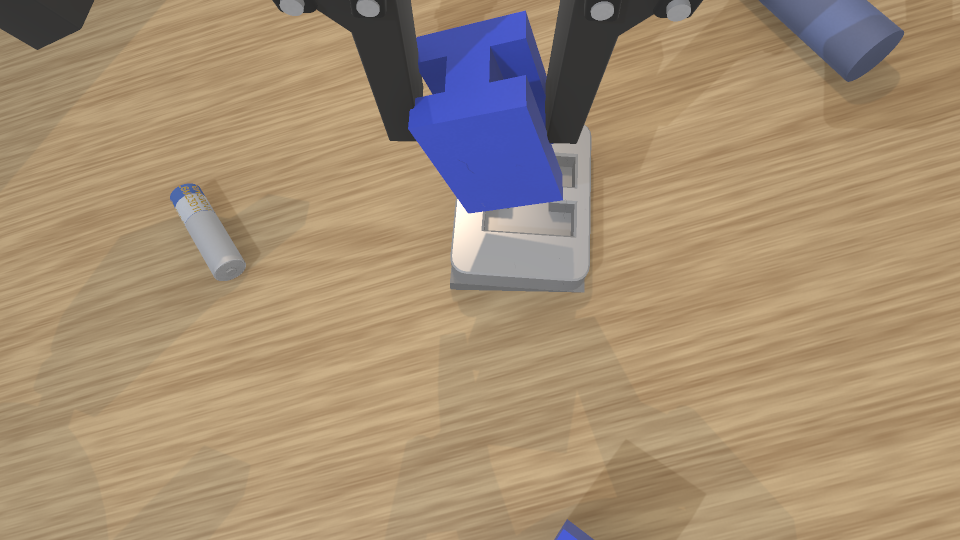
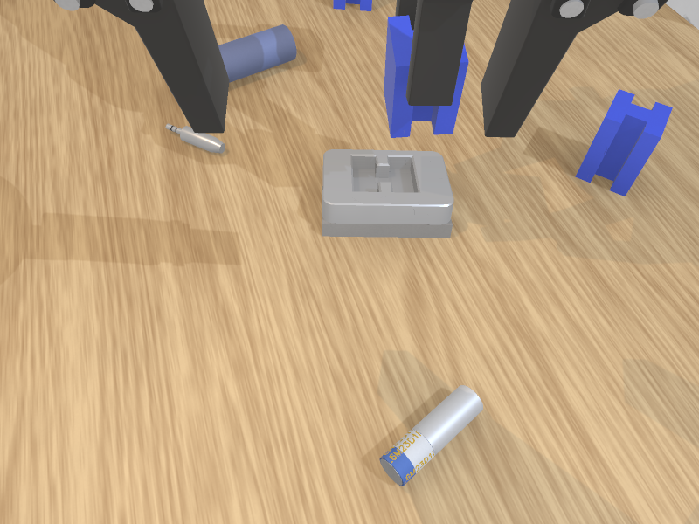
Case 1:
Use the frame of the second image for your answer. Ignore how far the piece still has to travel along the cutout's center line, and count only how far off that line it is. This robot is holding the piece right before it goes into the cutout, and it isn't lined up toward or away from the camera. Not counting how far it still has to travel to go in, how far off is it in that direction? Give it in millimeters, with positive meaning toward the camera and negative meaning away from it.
+6 mm

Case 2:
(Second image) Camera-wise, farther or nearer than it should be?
Nearer

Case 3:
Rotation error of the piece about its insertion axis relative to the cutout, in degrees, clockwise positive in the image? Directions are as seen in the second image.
-3

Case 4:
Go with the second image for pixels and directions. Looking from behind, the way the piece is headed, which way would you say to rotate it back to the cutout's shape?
Clockwise.

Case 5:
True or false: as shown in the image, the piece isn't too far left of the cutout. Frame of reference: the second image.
True

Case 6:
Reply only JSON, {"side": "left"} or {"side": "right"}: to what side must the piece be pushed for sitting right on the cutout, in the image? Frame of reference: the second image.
{"side": "left"}

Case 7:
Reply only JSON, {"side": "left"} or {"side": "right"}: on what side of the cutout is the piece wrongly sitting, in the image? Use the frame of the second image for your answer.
{"side": "right"}

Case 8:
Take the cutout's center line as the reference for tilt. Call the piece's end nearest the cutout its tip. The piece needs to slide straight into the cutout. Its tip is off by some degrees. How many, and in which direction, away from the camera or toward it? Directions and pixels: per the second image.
19 degrees, away from the camera.
